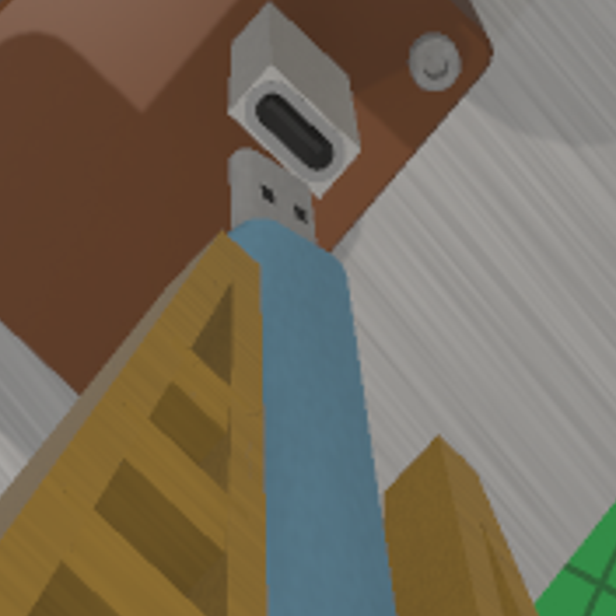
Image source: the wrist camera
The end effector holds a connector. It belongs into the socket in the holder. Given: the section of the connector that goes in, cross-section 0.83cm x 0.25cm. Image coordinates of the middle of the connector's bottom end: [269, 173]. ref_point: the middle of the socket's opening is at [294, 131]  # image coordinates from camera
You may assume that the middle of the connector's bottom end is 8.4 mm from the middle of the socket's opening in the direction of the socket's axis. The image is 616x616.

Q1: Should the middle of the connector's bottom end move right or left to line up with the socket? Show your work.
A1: Tip at [269, 173], socket at [294, 131]
Gap along the axis ≈ 8.4 mm
Pushed straight in, it lands at [268, 114]
Its miss has a component of 25.3 px left
Scale that way ≈ 10.99 px/mm
Offset = 25.3 / 10.99 = 2.3 mm
Answer: Right

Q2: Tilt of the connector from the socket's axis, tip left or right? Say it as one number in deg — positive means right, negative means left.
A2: -3

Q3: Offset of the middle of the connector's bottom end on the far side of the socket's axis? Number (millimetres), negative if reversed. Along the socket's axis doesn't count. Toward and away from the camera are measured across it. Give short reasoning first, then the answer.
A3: Tip at [269, 173], socket at [294, 131]
Gap along the axis ≈ 8.4 mm
Pushed straight in, it lands at [268, 114]
Its miss has a component of 19.7 px towards the camera
Scale that way ≈ 11.41 px/mm
Offset = 19.7 / 11.41 = 1.7 mm
Answer: -1.7

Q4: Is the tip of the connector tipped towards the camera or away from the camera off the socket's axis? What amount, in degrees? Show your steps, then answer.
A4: If it were straight, the connector would be seen about 31° from end-on
It's seen about 53° from end-on
Its tail end leans 53 - 31 = 22° away from the camera, so its tip points towards the camera
Answer: Towards, 22°

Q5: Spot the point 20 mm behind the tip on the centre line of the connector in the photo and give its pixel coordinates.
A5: [294, 486]

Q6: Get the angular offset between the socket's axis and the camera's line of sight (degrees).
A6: 30°

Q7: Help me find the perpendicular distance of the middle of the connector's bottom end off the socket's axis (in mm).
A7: 2.9 mm
